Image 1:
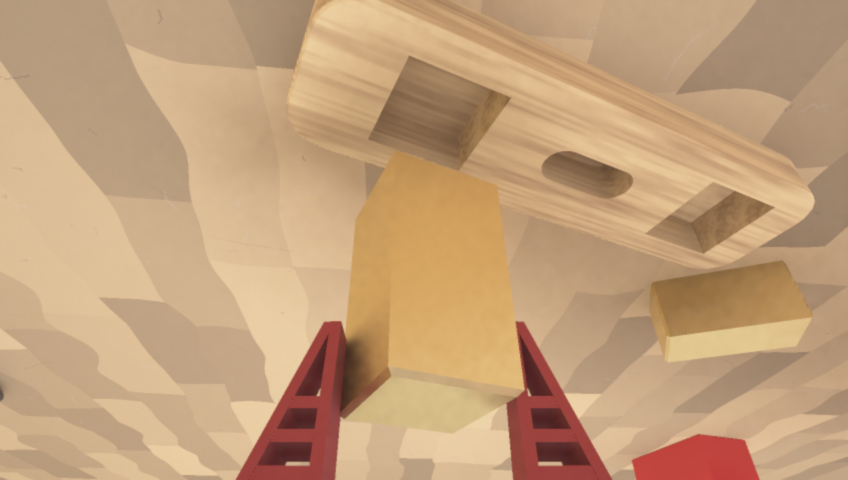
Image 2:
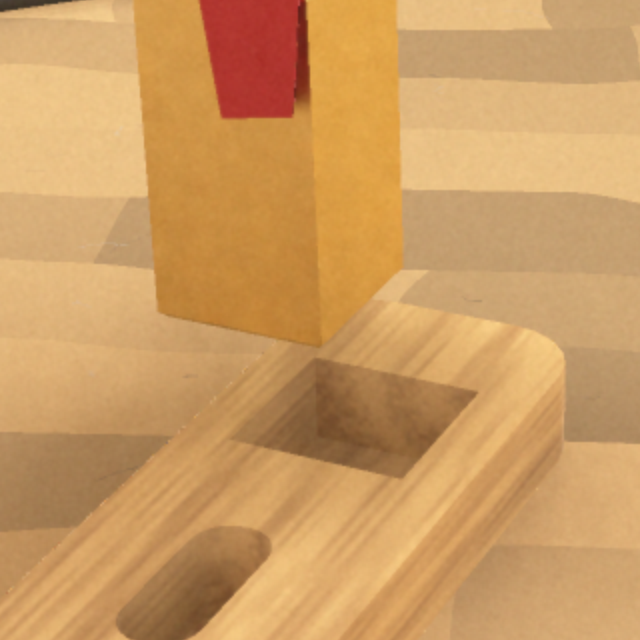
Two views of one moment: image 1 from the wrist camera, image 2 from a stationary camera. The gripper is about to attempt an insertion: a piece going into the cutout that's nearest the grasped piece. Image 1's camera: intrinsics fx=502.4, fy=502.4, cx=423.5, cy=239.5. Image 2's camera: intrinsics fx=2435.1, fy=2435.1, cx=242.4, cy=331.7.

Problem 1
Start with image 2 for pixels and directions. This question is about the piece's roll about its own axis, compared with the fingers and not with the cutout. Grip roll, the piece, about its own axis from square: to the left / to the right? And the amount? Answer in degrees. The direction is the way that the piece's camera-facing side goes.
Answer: 26 deg left
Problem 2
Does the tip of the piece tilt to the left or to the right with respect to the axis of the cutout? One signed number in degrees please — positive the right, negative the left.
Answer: 1
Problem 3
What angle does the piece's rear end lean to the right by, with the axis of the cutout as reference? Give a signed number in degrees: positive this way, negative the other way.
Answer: -1
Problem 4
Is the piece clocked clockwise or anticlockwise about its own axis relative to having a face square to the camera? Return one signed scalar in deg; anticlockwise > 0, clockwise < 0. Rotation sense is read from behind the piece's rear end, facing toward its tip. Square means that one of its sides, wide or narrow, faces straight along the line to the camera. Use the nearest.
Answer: -29
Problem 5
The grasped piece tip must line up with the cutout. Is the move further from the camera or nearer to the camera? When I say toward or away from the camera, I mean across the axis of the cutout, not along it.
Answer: nearer
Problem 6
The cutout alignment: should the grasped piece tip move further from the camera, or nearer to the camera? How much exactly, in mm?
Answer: 2.8 mm nearer
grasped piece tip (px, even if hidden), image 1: [423, 199]
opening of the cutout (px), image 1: [436, 119]
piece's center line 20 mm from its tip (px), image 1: [424, 295]
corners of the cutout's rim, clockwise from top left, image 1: [409, 55], [511, 97], [458, 170], [367, 139]
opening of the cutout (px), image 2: [356, 415]
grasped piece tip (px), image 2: [282, 295]
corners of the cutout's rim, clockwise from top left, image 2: [229, 439], [314, 357], [479, 391], [402, 479]
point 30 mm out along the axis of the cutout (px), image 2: [349, 153]
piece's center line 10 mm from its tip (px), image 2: [277, 208]
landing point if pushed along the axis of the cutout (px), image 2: [286, 404]
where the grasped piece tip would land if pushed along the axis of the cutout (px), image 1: [423, 149]
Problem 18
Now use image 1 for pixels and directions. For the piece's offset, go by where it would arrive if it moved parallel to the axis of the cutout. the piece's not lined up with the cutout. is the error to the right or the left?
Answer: to the left
